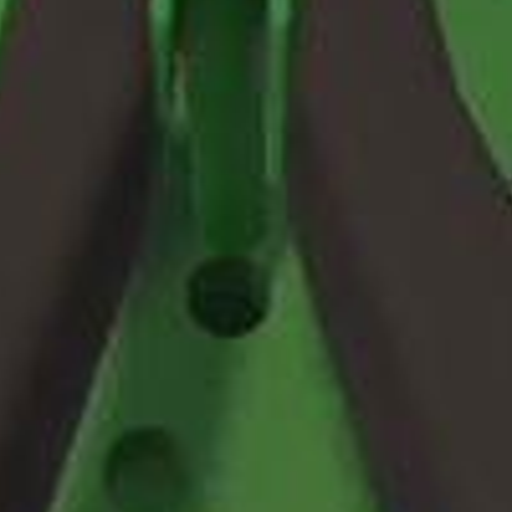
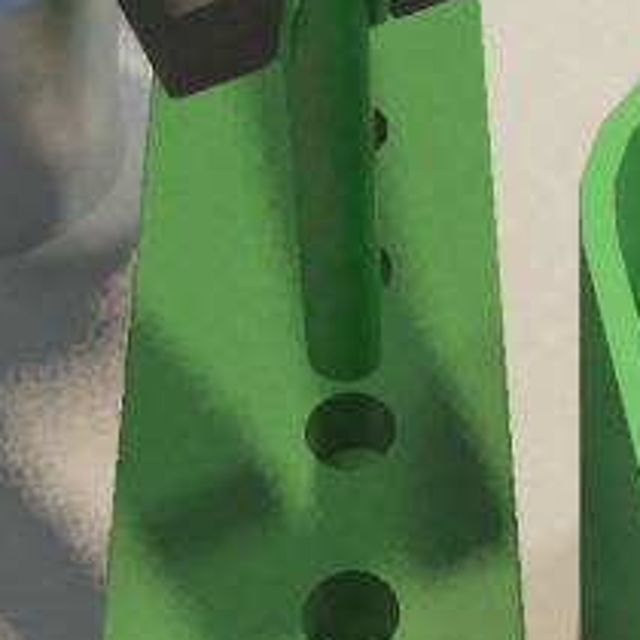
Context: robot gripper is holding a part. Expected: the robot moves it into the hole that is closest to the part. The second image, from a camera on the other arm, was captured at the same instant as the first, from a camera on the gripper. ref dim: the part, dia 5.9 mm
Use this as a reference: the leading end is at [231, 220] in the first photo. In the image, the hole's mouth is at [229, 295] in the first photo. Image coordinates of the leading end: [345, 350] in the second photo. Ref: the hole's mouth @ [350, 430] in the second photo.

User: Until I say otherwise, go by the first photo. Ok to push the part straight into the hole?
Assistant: No. Shift the part 1.3 mm toward the viewer. Then push it straight in.
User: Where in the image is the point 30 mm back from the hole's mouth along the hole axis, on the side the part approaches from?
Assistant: [233, 132]
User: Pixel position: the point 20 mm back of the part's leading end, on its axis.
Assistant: [227, 105]
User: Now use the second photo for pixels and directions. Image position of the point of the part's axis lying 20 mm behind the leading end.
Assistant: [333, 168]
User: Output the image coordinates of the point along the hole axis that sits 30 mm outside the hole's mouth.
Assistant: [322, 176]
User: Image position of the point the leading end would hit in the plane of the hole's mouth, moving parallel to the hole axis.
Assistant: [355, 443]
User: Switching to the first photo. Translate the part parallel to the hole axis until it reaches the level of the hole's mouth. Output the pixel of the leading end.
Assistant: [230, 280]
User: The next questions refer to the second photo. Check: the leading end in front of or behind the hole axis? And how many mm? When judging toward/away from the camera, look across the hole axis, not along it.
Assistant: 1.3 mm in front
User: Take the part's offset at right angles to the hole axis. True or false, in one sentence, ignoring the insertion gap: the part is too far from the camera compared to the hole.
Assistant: False, it is not too far from the camera.
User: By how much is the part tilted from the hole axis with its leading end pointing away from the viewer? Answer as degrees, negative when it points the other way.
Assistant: -1
